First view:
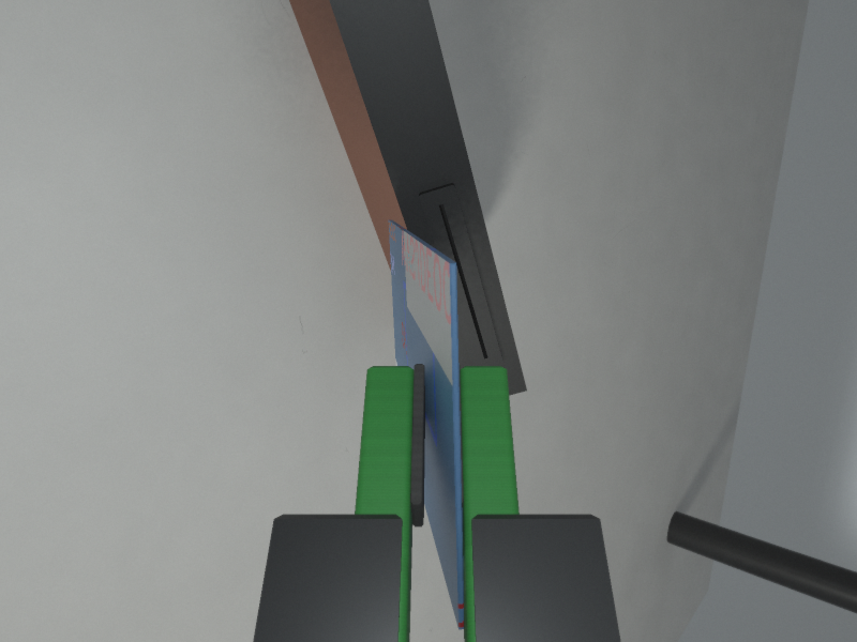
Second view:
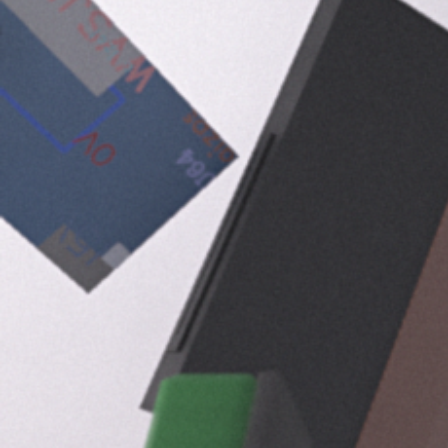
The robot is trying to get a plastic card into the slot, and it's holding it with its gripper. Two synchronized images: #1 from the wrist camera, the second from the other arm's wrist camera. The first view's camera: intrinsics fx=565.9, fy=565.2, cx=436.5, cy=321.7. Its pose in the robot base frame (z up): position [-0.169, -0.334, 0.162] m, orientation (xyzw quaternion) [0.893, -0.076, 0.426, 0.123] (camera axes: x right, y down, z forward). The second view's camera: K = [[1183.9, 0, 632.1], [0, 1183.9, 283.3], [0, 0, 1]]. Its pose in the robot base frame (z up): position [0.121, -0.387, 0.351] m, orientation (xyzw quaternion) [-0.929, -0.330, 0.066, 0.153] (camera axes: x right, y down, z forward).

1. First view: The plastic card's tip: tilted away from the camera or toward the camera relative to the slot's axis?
away
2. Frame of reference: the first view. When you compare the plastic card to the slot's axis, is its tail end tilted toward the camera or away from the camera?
toward
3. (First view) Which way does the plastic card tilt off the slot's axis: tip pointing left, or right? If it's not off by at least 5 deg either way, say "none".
left
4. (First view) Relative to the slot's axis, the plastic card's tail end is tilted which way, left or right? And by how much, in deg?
7 deg right
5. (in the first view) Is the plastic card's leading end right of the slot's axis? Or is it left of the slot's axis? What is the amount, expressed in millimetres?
21.2 mm left
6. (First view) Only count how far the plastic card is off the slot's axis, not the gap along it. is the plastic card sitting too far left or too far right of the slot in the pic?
too far left
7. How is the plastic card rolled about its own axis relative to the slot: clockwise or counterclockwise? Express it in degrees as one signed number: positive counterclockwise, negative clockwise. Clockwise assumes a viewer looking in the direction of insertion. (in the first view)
-17
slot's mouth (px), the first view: (465, 288)
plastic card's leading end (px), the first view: (394, 317)
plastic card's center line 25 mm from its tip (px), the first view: (405, 341)
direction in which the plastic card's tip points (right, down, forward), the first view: [-0.17, -0.24, 0.96]
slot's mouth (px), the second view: (218, 239)
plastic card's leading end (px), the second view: (165, 223)
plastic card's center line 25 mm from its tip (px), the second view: (96, 156)
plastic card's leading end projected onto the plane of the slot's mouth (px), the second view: (196, 238)
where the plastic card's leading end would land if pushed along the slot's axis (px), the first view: (394, 300)
